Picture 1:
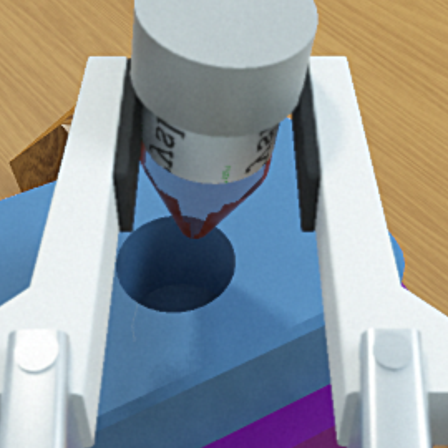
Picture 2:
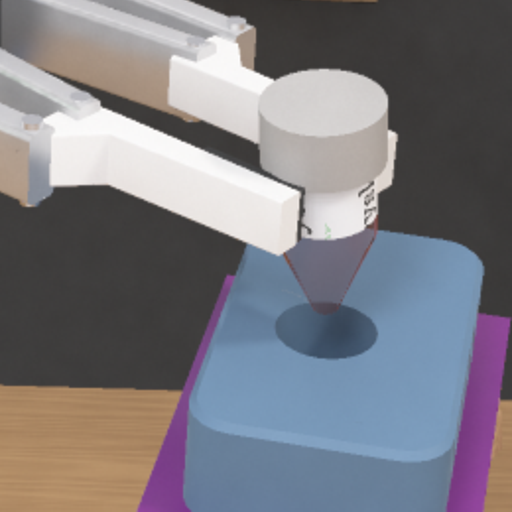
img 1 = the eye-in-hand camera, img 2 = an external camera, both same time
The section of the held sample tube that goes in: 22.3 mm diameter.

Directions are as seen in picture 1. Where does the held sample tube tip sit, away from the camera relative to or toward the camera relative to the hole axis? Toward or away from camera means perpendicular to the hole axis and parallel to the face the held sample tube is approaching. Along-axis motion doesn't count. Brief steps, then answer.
Picture 1: tip at [194, 226], hole at [176, 261]
Picture 2: tip at [325, 306], hole at [326, 329]
Let g be the gap along the axis, d the offset away from picture 1's camera, and s the offset to the right in picture 1
s ≈ 3.8 mm
In picture 1 it looks 6.1 mm out along the axis: 0.61 g + 0.8 d - 0.01 s = 6.1
In picture 2 it looks 4.9 mm out along the axis: 0.84 g - 0.26 d - 0.48 s = 4.9
Solving: g = 8.4 mm, d = 1.3 mm
=> Away
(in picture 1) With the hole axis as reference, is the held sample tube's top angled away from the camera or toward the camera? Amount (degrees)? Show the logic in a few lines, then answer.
Tip at [194, 226]
50 mm back along its center line: [225, 16]
If it were straight, that would be at [186, 8]
The difference has a component of 8.0 px toward the camera
At about 4.07 px/mm, that's 8.0 / 4.07 = 2.0 mm
Its top leans asin(2.0 / 50) = 2° that way, so its tip points away from the camera
=> Toward, 2°
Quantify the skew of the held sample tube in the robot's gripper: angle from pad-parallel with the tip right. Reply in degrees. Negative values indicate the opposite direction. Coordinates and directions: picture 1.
-6
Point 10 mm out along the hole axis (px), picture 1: [174, 227]
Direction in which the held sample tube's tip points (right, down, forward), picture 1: [-0.12, 0.72, 0.68]
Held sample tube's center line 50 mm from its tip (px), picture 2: [323, 110]
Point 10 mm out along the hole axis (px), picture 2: [330, 291]
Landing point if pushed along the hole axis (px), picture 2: [322, 339]
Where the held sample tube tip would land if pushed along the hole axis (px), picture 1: [195, 254]
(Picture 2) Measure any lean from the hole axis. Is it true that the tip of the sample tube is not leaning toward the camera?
Yes
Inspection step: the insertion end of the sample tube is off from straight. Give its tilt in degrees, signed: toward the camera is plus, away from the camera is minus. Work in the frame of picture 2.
-5°
